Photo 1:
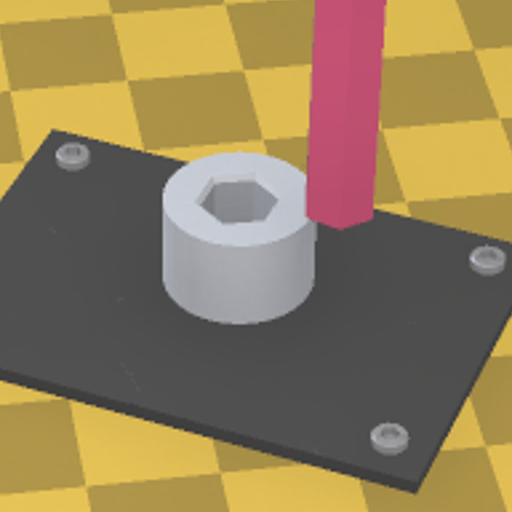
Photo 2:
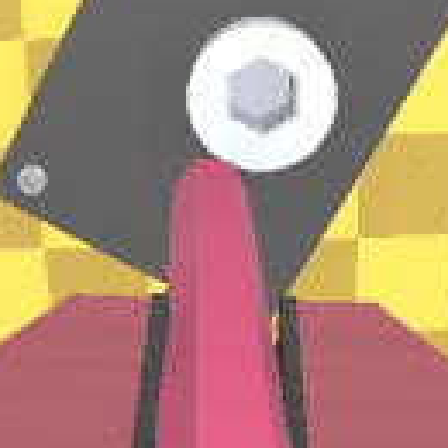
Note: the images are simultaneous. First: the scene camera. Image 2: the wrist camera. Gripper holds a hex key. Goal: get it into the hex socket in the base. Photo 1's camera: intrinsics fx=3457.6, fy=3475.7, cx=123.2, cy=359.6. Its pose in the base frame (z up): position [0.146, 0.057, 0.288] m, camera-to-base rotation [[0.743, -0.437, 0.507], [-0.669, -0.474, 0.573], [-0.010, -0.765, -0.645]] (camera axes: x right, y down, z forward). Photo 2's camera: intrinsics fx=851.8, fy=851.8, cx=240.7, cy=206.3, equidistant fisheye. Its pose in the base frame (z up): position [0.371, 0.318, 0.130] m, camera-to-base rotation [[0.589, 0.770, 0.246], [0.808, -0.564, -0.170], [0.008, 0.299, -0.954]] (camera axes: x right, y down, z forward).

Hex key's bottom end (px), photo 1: [338, 210]
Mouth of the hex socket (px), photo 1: [239, 198]
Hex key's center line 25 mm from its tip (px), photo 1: [348, 41]
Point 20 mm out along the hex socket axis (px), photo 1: [241, 69]
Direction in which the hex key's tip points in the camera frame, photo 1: [-0.01, 0.79, 0.61]
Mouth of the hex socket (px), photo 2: [262, 98]
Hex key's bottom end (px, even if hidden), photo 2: [210, 188]
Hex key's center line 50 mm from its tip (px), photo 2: [221, 381]
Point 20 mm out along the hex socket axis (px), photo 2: [268, 131]
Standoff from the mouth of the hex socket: 2.1 mm
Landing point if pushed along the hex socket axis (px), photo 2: [211, 184]
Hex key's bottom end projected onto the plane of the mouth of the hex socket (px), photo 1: [338, 224]
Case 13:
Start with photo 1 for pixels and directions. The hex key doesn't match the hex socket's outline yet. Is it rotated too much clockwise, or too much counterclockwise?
It's rotated too much counterclockwise.
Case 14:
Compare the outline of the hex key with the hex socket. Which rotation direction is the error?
Counterclockwise
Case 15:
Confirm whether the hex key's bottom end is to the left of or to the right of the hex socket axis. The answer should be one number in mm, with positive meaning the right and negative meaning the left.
12.6
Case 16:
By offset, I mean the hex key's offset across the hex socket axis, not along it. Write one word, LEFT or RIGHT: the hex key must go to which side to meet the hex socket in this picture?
LEFT
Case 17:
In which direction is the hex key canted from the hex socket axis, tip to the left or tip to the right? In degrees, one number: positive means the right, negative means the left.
-1
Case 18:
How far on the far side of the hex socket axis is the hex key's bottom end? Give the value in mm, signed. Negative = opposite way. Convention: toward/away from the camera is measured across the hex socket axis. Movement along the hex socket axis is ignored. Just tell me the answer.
-4.9
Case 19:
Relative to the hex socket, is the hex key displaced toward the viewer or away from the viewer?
Toward the viewer
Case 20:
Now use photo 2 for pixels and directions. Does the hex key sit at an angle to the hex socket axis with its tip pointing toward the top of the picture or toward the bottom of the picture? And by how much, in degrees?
Up, 1 deg
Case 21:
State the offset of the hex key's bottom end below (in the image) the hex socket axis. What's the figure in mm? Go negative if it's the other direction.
11.7
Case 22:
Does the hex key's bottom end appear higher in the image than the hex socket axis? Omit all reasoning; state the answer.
No
